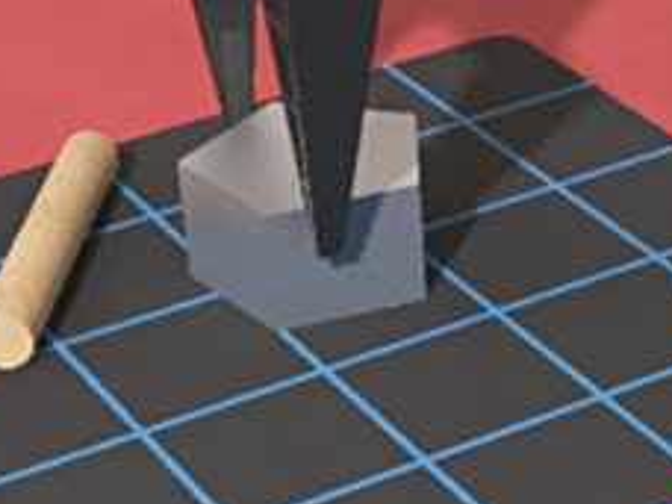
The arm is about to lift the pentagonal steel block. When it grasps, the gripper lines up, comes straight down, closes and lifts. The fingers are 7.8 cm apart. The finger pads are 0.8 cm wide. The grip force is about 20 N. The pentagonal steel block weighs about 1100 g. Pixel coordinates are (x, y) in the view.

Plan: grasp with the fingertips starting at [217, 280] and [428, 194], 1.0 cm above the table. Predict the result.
It's held firmly, and lifts cleanly.
